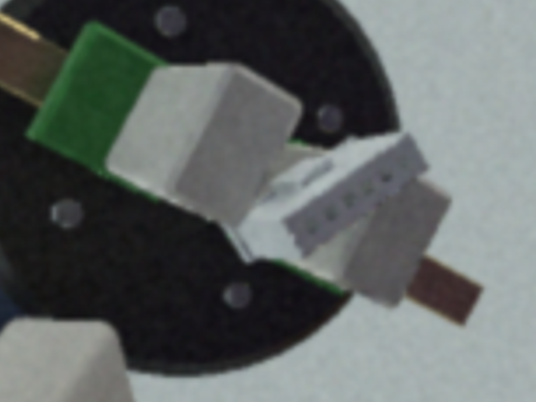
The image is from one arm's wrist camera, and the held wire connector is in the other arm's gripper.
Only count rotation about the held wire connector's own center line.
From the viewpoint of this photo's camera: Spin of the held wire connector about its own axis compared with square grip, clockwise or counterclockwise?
clockwise
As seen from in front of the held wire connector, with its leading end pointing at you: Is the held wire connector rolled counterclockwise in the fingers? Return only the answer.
no
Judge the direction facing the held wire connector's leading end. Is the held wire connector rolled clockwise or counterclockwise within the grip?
clockwise
